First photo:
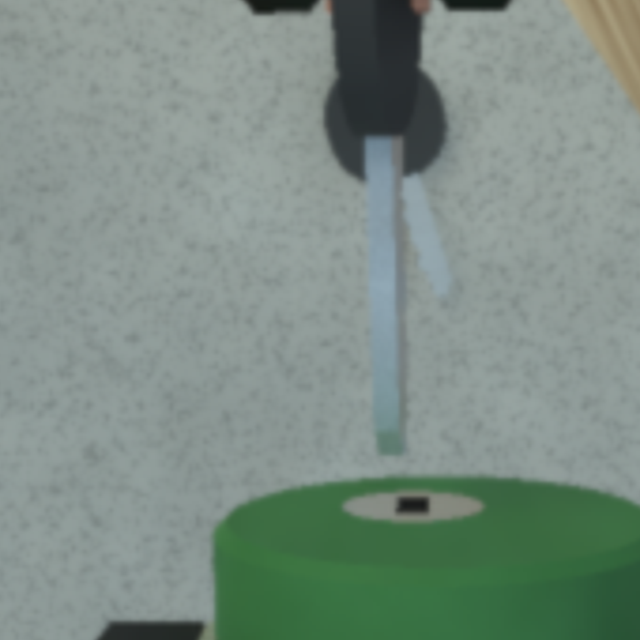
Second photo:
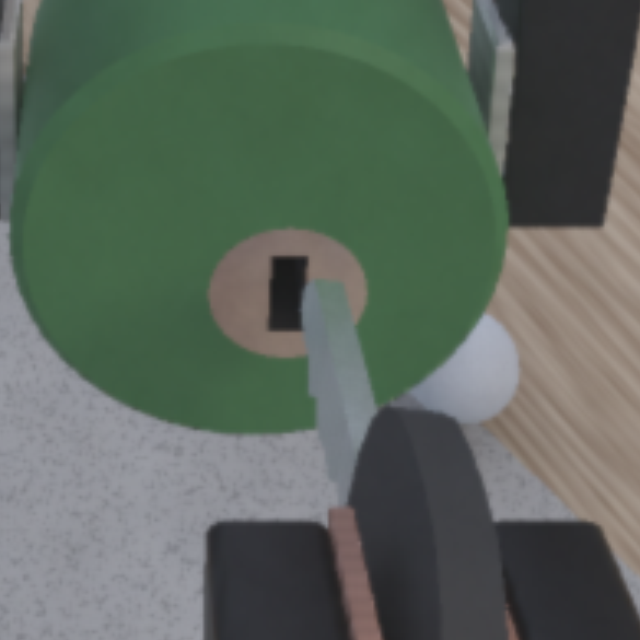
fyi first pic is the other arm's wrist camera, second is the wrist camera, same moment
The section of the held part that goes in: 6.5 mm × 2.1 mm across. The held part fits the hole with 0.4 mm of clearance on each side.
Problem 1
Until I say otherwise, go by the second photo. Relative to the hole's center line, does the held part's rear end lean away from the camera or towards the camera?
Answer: towards
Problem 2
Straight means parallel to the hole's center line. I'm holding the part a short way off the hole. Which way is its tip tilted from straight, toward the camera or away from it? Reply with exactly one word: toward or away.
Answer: away
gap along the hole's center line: 5.7 mm
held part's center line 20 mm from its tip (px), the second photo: [352, 456]
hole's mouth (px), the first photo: [412, 506]
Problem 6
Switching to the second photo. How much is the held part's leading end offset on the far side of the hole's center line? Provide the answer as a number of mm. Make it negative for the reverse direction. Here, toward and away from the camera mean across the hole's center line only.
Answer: -3.6
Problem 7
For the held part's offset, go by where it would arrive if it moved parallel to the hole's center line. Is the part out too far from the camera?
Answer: No
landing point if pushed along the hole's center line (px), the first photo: [393, 515]
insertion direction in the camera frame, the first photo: [0.00, 0.97, 0.24]
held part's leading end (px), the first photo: [393, 451]
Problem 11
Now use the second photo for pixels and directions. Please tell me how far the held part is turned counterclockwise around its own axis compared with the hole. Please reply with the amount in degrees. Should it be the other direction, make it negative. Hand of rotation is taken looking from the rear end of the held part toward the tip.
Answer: -7
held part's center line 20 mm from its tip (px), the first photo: [387, 221]
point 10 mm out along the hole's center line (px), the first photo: [412, 394]
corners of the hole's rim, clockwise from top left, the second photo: [270, 255], [308, 256], [304, 331], [267, 330]
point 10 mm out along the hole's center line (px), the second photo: [298, 379]
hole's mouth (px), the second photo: [287, 293]
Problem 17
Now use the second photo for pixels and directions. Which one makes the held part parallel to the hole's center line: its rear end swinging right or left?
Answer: left
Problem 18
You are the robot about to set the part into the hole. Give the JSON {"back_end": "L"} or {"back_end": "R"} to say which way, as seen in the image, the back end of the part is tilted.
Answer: {"back_end": "R"}
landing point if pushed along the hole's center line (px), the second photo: [310, 253]
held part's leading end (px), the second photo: [317, 299]
